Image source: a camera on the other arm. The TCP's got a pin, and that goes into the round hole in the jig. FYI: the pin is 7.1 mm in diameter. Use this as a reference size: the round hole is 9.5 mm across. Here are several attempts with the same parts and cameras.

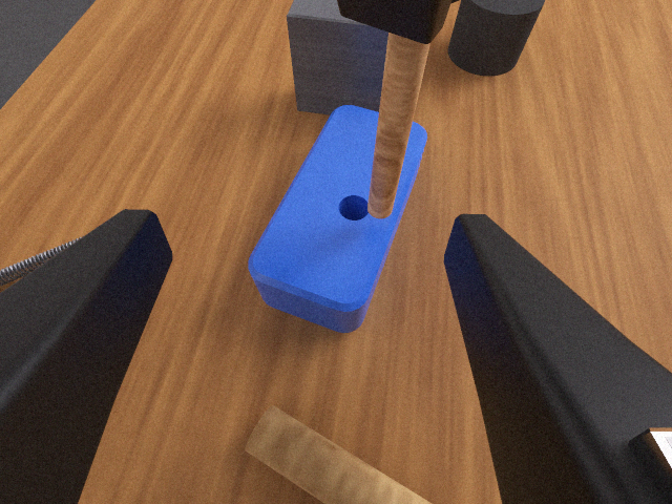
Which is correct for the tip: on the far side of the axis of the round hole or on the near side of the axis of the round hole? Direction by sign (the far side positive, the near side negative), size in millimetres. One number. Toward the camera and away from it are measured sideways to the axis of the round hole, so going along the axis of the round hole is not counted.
-4.4
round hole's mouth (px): (354, 207)
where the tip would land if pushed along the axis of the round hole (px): (377, 222)

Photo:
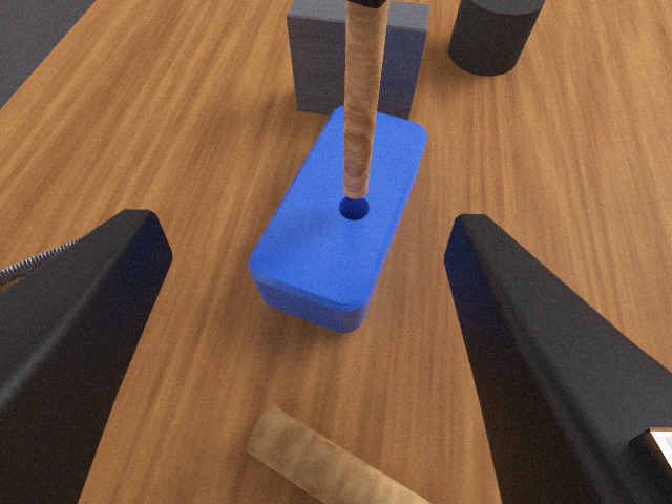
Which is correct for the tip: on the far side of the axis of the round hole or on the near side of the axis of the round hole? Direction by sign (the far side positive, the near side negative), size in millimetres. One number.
0.0
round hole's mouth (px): (354, 207)
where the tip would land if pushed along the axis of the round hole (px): (354, 207)

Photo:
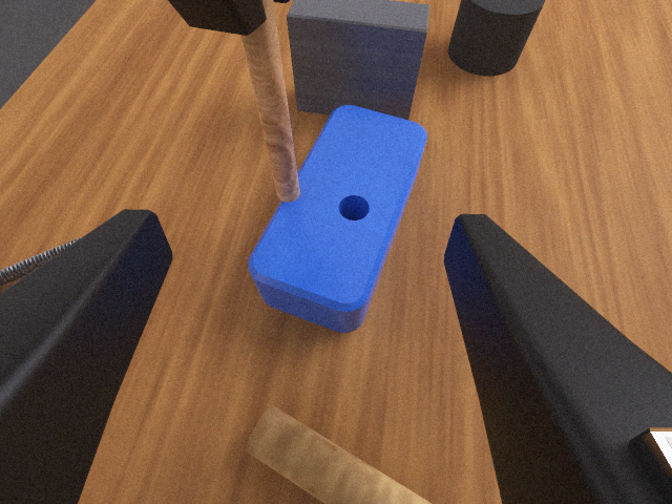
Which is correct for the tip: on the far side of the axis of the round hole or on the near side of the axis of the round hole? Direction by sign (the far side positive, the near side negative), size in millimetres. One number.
6.9
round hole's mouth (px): (354, 207)
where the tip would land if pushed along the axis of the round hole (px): (288, 193)
